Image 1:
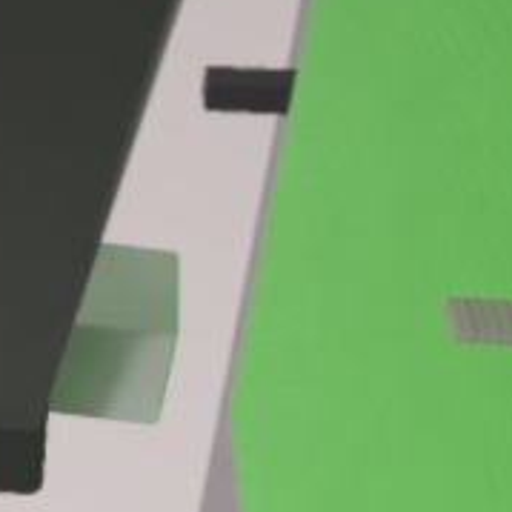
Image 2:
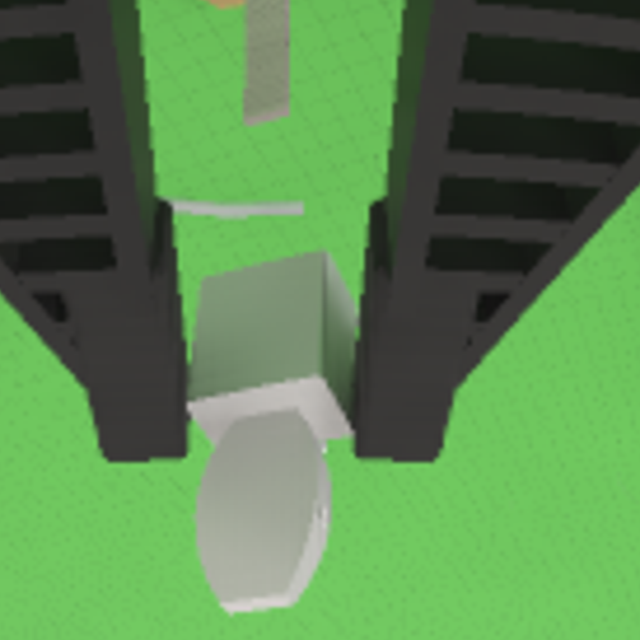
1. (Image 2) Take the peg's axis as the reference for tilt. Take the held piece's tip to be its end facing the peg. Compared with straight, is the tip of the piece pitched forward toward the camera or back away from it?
The tip is pitched back away from the camera.
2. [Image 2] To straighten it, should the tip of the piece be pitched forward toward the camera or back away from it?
The tip should be pitched forward toward the camera.
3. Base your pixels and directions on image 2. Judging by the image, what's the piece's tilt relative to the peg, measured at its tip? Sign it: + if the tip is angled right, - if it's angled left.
3.3°
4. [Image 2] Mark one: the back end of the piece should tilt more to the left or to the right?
right
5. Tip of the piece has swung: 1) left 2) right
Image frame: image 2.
2
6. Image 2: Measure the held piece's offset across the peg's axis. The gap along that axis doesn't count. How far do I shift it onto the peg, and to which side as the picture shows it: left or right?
1 mm to the left
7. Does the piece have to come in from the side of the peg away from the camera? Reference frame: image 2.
Yes
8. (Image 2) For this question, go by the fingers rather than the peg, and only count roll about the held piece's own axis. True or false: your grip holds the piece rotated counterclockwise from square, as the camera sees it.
True
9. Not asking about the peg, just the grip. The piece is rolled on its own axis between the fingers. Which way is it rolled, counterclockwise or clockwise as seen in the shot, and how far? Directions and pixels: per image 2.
Counterclockwise, 21.8°
